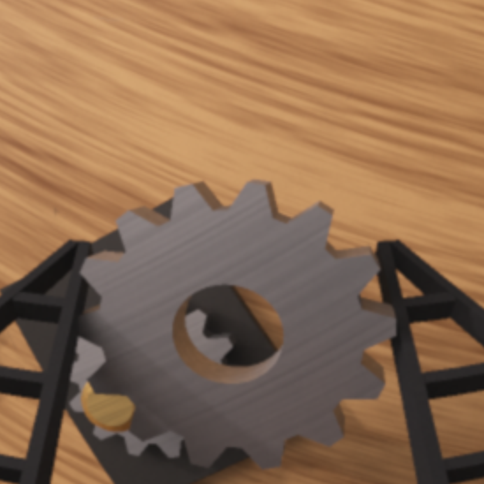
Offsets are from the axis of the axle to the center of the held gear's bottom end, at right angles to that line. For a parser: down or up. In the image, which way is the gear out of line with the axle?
up

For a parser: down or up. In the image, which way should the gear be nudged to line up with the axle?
down

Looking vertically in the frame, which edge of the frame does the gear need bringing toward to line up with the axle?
The bottom edge

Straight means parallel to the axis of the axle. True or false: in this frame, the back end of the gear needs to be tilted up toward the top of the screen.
True

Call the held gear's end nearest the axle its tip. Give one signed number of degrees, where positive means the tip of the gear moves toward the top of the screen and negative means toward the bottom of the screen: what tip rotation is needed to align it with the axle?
-8

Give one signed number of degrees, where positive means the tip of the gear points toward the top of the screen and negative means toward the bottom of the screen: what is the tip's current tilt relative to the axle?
8

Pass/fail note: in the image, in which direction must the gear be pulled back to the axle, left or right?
Left
